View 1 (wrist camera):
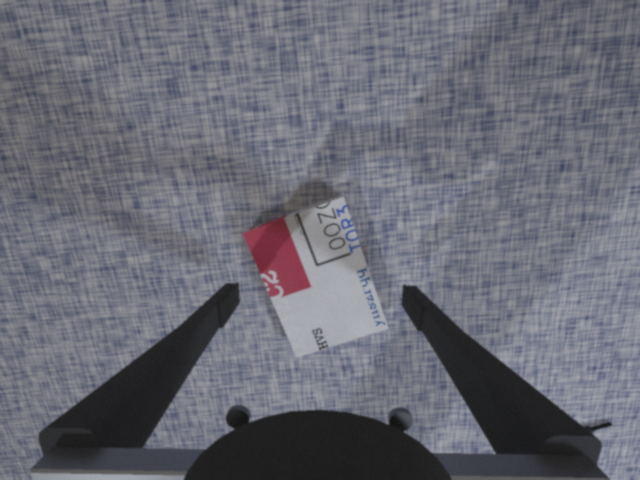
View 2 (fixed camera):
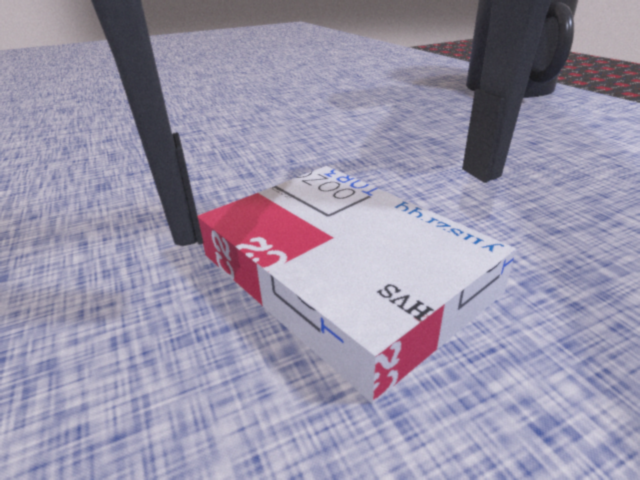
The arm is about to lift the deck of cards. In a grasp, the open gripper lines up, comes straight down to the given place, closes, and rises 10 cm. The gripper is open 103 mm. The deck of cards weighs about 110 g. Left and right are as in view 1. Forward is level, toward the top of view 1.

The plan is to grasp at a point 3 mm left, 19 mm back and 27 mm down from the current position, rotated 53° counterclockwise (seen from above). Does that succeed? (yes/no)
no
